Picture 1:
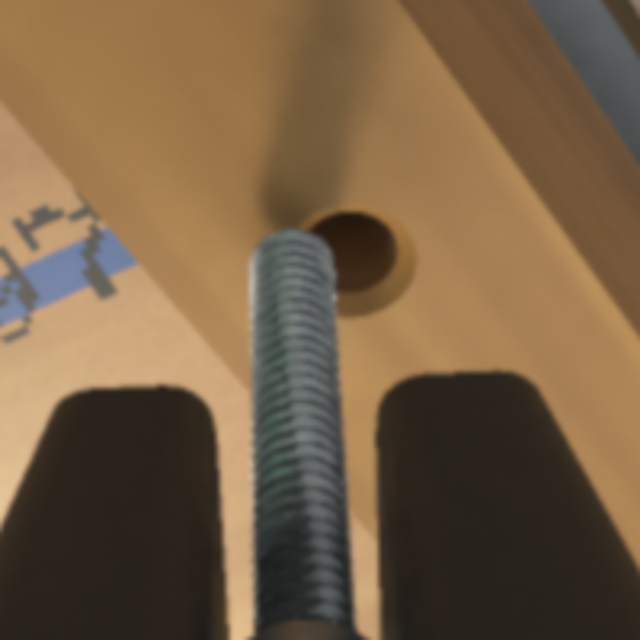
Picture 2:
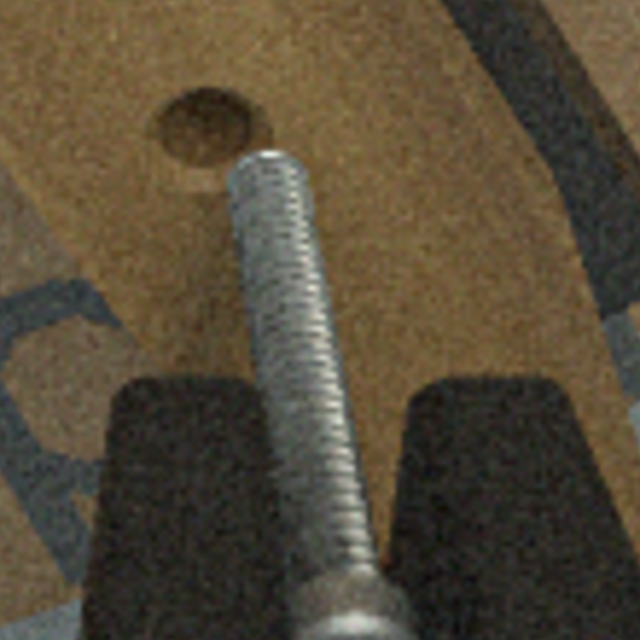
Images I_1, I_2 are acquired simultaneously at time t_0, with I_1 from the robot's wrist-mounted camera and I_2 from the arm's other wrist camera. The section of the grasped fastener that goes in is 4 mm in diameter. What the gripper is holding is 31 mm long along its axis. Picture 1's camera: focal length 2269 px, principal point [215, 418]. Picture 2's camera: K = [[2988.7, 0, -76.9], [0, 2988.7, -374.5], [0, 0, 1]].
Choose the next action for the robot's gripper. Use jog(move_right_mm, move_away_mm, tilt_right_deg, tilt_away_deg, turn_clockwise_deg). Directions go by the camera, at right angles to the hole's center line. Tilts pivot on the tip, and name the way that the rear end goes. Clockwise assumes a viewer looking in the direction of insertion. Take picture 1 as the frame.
jog(2.7, 1.3, 0, 1, 0)
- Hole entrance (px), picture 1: [349, 262]
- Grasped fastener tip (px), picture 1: [291, 262]
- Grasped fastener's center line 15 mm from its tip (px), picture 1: [298, 456]
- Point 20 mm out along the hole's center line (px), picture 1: [370, 530]
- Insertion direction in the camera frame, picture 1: [0.00, -0.60, 0.80]
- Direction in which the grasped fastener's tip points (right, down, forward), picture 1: [0.01, -0.59, 0.81]
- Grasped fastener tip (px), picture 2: [266, 180]
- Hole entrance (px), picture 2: [207, 139]
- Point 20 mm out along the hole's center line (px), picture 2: [248, 422]
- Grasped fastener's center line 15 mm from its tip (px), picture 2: [302, 392]
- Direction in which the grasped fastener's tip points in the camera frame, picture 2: [0.00, -0.46, 0.89]
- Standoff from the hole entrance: 1.6 mm
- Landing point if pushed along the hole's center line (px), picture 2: [263, 159]
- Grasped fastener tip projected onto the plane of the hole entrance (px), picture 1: [290, 243]
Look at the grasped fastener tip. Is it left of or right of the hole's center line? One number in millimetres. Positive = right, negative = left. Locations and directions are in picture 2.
+2.5
